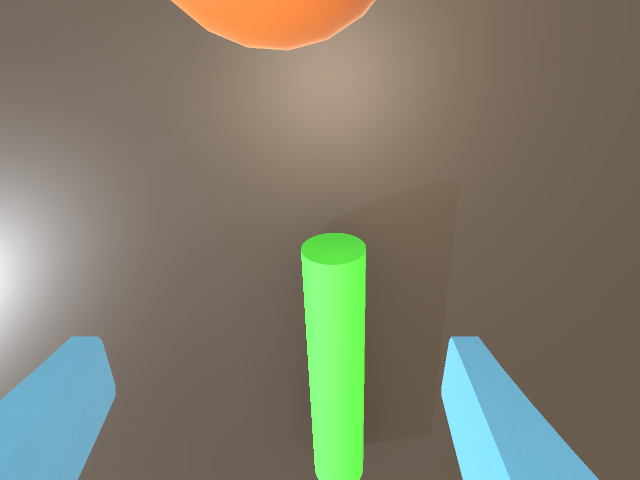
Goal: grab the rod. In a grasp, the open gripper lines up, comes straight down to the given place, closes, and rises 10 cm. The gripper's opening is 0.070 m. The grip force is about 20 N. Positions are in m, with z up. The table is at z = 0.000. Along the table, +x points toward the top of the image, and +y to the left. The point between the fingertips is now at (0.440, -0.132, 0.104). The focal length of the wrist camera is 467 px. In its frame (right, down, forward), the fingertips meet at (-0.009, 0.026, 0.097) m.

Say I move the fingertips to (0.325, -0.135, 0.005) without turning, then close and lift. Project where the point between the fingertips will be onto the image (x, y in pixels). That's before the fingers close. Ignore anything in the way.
(309, 395)

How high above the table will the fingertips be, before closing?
0.005 m

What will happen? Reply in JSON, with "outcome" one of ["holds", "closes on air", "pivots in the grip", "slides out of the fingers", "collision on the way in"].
{"outcome": "holds"}

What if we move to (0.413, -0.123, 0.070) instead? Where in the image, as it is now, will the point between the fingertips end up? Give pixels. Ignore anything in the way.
(262, 351)

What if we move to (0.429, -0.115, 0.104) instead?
(200, 400)

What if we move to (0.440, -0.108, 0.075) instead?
(197, 286)

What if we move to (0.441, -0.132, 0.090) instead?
(281, 318)

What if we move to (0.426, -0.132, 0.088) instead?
(284, 363)

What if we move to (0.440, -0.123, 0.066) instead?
(257, 267)

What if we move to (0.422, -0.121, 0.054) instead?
(258, 295)
